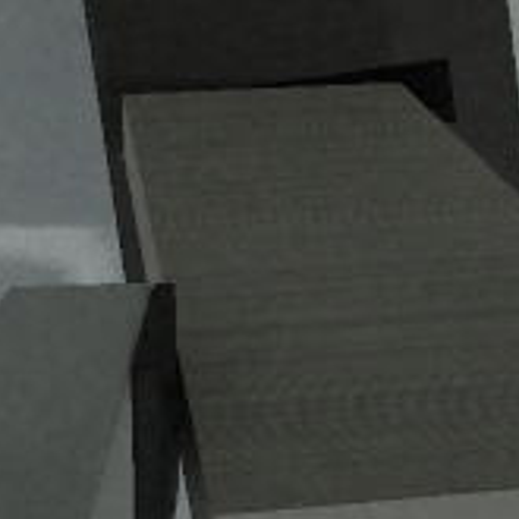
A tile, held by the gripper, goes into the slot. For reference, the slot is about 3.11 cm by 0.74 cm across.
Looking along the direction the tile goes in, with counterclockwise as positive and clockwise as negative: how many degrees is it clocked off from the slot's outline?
-7°
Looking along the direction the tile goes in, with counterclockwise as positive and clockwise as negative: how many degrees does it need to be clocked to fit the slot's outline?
7°
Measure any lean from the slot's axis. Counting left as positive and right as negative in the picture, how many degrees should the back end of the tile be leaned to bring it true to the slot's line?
6°
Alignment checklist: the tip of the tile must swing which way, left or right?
right
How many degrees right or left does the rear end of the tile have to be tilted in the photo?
6° left.
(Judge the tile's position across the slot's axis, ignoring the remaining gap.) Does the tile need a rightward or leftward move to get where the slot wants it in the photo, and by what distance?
Rightward, 5.8 mm
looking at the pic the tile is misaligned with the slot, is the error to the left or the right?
to the left
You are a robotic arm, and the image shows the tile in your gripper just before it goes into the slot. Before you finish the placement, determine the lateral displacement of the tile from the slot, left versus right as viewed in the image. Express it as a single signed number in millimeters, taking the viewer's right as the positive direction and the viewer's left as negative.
-5.8 mm
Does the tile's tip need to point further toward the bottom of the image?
Yes
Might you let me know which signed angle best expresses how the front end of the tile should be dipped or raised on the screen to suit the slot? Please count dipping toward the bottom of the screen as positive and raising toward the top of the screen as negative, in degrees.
+3°
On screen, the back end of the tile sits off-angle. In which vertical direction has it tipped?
Down
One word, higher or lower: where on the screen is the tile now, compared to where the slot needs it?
lower
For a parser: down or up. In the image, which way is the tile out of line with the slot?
down
